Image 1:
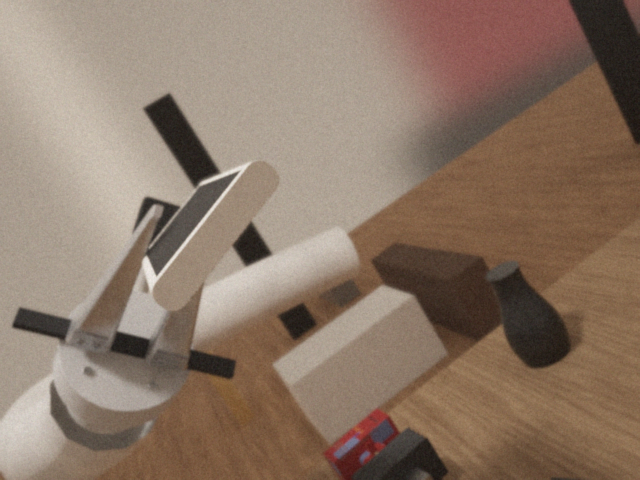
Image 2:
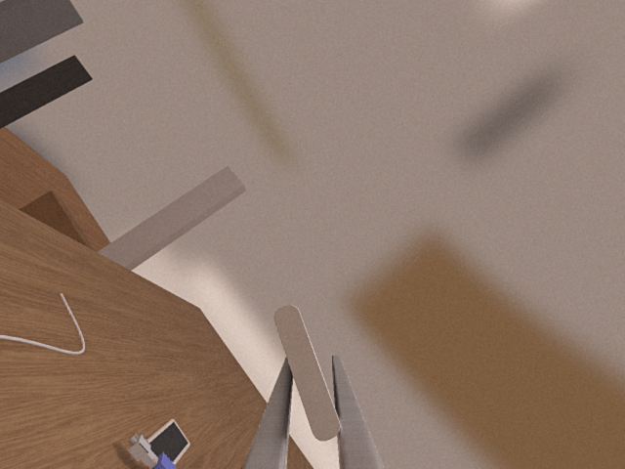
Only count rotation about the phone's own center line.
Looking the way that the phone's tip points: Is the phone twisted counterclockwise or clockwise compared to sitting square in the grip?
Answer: counterclockwise
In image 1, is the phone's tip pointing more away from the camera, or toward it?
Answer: toward
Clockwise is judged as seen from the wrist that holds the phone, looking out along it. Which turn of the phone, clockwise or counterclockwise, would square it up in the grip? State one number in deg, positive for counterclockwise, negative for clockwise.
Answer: -21
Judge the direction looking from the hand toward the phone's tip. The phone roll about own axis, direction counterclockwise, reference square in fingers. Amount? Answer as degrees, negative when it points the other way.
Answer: 21
